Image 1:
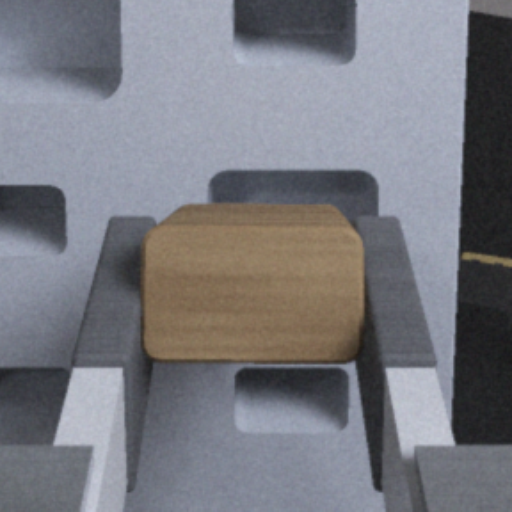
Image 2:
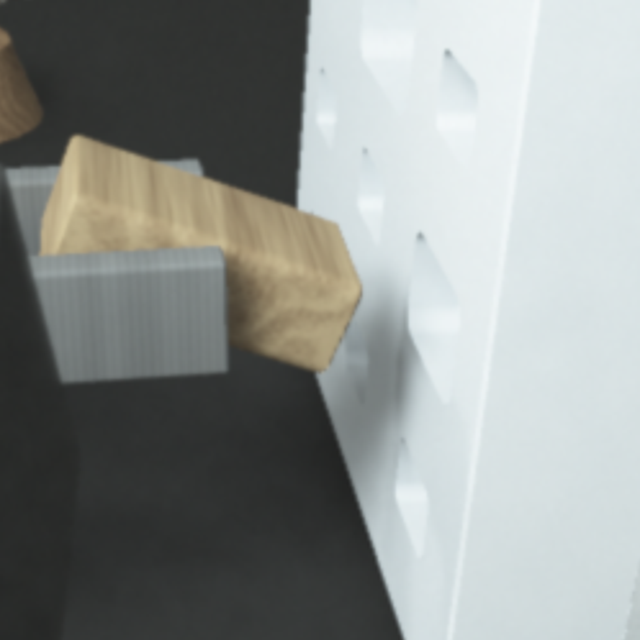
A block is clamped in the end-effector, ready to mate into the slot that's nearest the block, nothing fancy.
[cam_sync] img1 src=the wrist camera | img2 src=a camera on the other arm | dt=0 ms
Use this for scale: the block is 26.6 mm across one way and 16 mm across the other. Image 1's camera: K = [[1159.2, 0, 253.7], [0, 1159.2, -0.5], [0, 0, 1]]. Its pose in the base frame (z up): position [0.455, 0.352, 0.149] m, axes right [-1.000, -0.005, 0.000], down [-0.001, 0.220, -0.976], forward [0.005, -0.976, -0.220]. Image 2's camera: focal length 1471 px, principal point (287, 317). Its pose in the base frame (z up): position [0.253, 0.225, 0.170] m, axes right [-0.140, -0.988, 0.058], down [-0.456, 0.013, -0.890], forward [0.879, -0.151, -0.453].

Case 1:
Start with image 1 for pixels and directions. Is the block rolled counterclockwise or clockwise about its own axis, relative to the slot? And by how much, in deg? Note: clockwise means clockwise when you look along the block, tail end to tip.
0.0 degrees
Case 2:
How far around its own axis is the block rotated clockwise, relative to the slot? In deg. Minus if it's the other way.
0.0
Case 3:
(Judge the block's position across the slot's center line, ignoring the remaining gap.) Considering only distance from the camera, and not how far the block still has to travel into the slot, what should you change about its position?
Move it farther from the camera
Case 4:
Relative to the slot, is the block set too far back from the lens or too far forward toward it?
Too far forward toward the lens, 0.8 mm.
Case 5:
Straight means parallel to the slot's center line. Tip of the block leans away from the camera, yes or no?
Yes
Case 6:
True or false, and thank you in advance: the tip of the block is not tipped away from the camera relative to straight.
False
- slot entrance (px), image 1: (292, 220)
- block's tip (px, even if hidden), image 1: (258, 255)
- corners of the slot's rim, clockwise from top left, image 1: (207, 169), (379, 169), (376, 270), (208, 270)
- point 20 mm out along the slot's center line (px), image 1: (297, 273)
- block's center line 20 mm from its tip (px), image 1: (255, 270)
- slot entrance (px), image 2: (432, 315)
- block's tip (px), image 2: (331, 296)
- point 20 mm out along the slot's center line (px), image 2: (304, 317)
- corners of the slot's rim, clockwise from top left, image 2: (417, 223), (462, 304), (448, 414), (406, 325)
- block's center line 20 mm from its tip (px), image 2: (212, 258)
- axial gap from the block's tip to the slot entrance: 14.8 mm
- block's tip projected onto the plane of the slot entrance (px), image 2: (423, 295)
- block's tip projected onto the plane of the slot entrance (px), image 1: (257, 217)
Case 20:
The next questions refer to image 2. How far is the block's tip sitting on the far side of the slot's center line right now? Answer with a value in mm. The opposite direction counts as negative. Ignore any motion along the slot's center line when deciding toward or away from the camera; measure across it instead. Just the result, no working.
5.0
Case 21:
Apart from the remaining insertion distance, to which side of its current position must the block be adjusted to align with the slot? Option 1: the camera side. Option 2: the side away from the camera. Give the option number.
1
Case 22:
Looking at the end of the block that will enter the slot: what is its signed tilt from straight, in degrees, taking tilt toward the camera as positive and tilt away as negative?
-7.9°
